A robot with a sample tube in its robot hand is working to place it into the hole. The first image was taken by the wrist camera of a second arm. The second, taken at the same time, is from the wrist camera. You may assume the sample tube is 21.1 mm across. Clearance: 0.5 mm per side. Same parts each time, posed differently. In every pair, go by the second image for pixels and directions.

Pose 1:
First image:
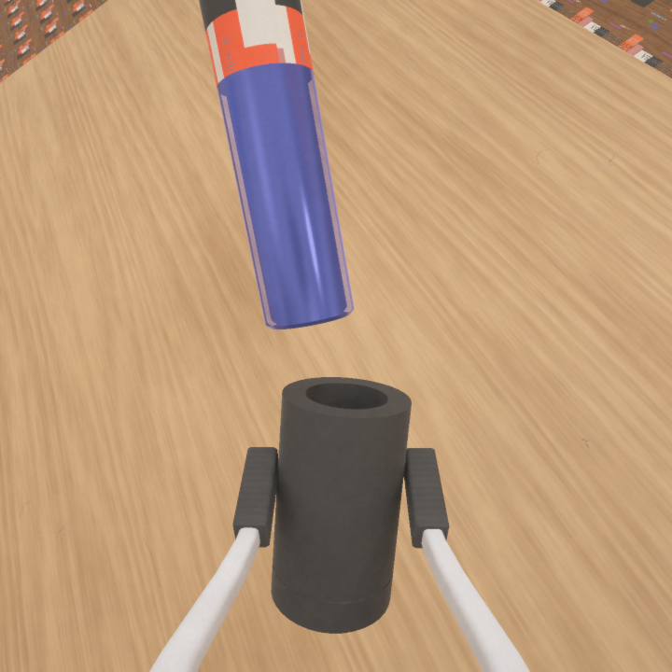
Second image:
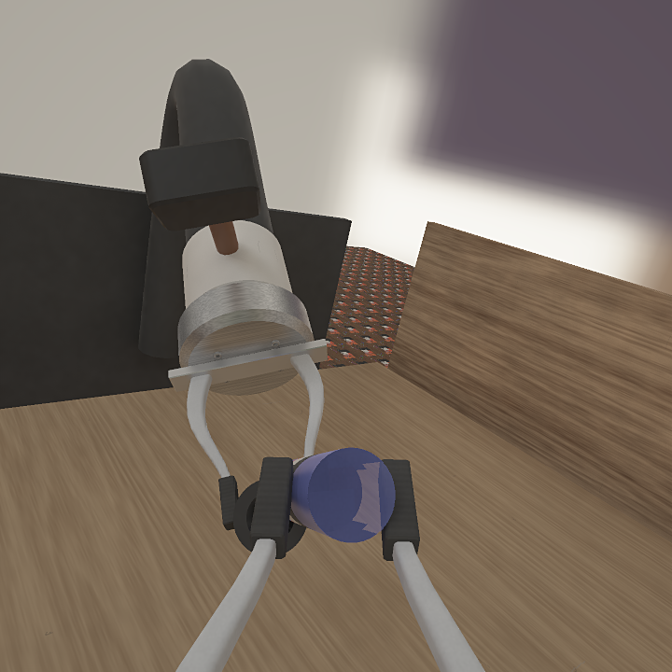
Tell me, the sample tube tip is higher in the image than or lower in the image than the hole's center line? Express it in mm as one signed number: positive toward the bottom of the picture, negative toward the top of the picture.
-13

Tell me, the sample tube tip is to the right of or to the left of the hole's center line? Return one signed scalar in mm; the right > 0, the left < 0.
7

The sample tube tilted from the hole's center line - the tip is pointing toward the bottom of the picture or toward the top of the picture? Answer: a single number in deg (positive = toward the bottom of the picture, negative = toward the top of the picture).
1.8

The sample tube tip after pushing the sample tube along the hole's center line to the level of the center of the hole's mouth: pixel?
[287, 486]

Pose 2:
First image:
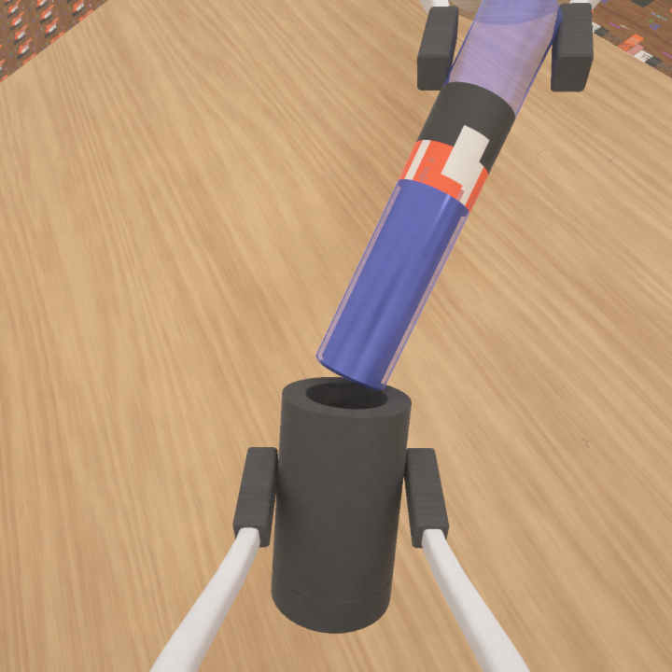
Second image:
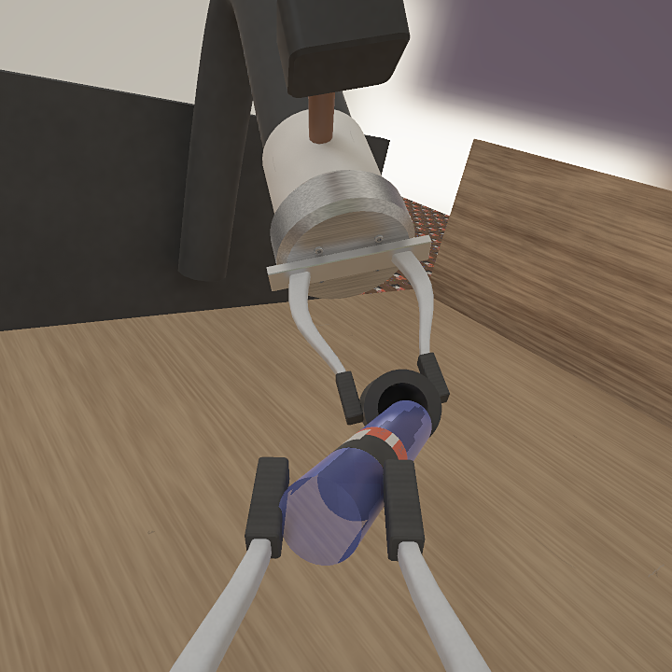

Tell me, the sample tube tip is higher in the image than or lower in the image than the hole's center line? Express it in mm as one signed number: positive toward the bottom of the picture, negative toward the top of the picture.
7

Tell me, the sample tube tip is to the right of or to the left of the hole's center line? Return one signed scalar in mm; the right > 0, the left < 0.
1

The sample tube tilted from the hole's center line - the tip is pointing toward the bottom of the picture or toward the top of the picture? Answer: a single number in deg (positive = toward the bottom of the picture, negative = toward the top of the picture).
-10.2

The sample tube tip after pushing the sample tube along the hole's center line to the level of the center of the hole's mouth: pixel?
[406, 424]

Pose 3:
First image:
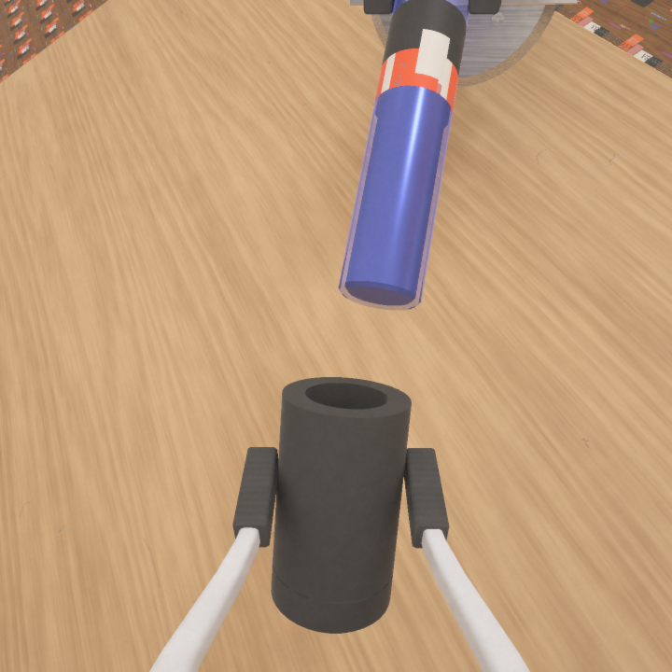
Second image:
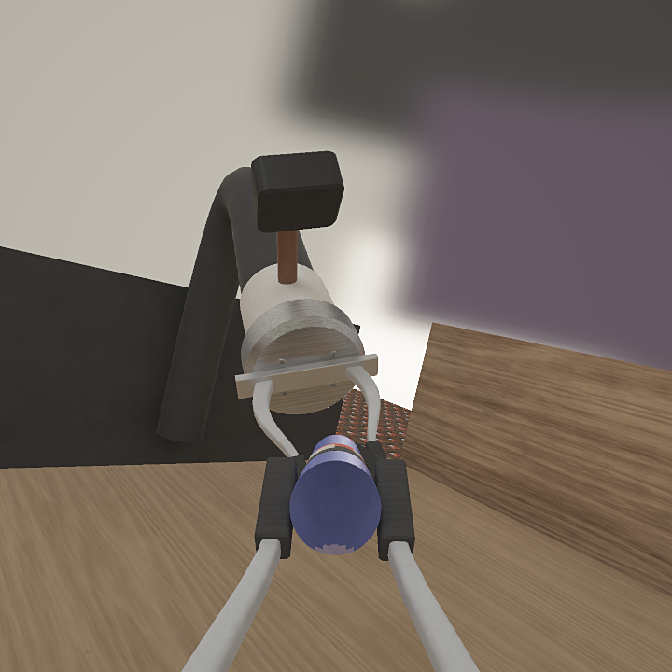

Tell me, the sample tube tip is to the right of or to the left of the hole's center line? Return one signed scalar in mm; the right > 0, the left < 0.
-6

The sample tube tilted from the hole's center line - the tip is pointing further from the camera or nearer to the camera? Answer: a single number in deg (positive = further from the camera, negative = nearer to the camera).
22.7

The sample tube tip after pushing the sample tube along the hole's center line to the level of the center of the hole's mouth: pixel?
[334, 475]

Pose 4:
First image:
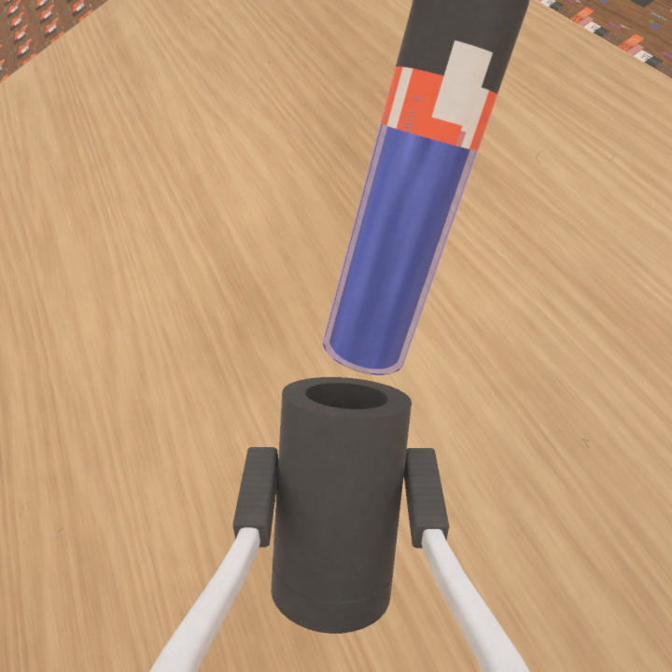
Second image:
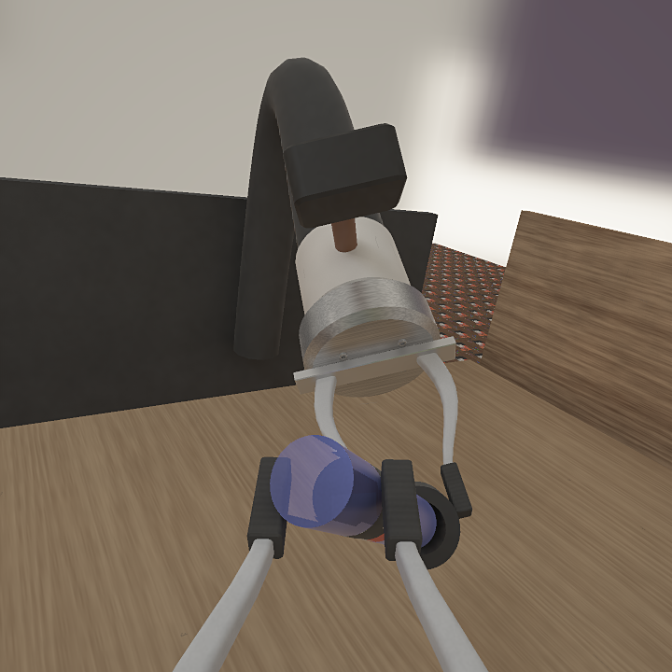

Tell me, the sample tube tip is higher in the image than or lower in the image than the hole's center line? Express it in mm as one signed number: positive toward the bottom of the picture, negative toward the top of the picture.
-3

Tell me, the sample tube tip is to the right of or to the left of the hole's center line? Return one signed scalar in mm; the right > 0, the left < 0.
-4

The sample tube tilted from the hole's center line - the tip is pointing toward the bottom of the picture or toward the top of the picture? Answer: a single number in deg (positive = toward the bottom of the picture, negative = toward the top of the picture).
10.7

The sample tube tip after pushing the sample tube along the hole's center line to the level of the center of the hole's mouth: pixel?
[410, 518]

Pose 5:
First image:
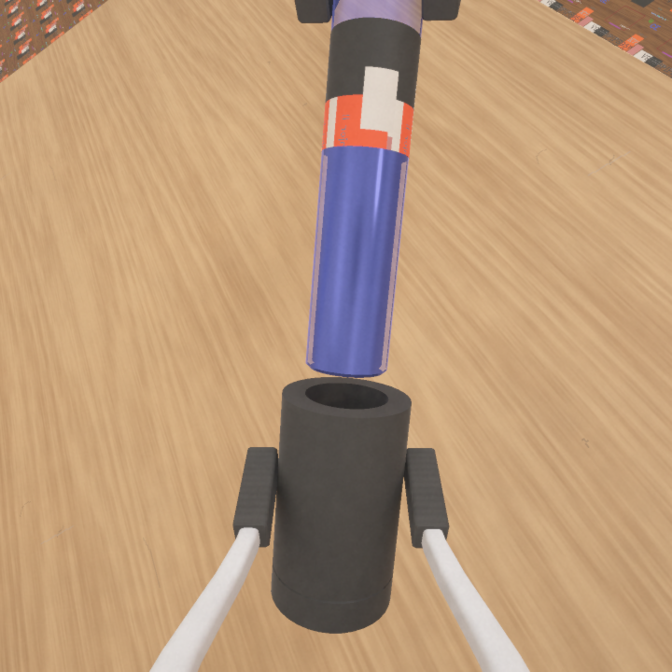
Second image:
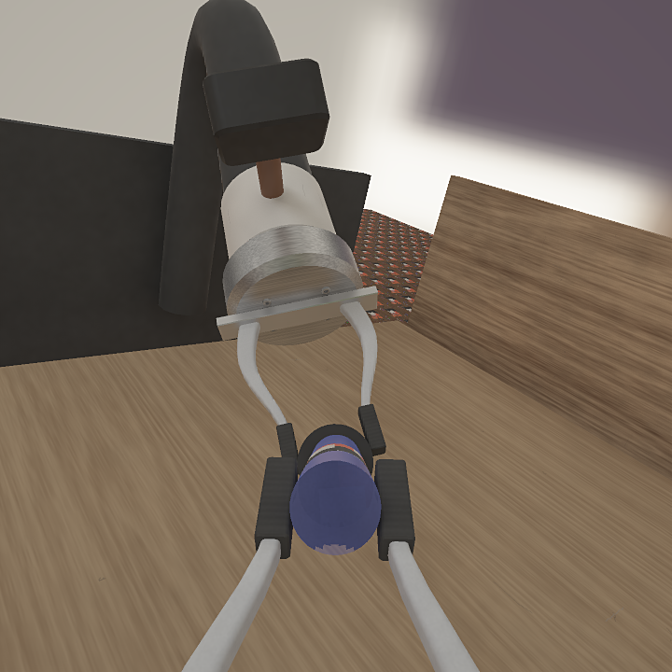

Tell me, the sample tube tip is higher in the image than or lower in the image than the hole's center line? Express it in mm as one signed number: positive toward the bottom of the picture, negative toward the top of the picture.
-2

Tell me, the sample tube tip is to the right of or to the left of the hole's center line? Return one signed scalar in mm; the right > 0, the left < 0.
0

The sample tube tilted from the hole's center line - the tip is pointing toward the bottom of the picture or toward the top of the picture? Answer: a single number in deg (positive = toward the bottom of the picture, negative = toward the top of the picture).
-2.4

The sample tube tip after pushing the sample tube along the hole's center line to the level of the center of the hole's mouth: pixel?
[336, 458]

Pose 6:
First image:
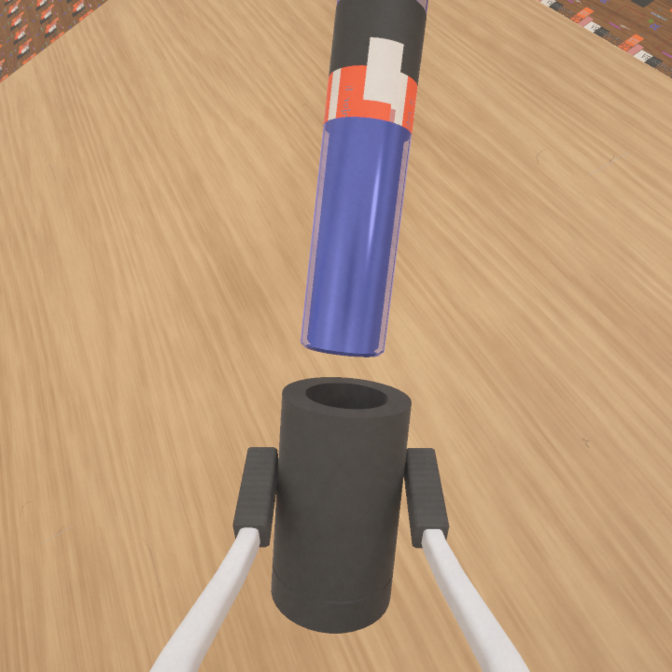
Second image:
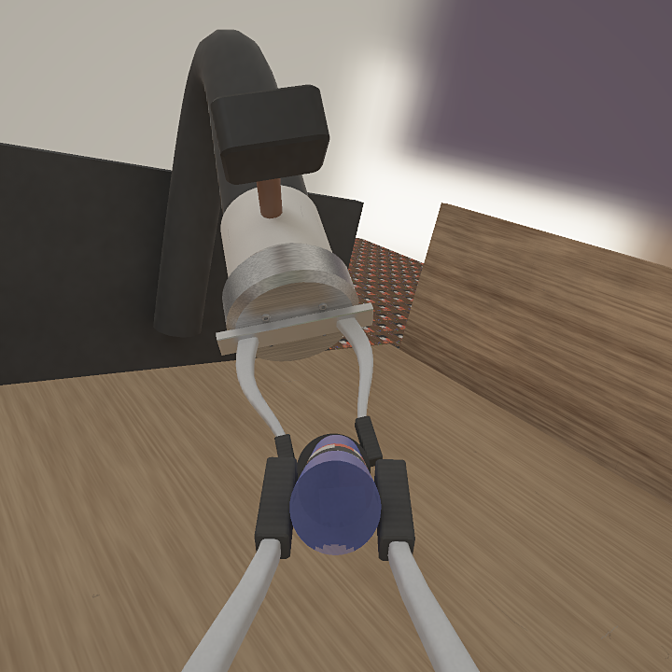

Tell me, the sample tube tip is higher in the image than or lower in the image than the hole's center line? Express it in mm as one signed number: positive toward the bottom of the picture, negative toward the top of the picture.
-5

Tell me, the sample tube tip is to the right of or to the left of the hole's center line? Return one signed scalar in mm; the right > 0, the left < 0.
1

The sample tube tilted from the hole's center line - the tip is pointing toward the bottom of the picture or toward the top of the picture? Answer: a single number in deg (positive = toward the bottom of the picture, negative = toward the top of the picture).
-5.5

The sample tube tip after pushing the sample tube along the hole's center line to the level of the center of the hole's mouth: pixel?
[335, 459]
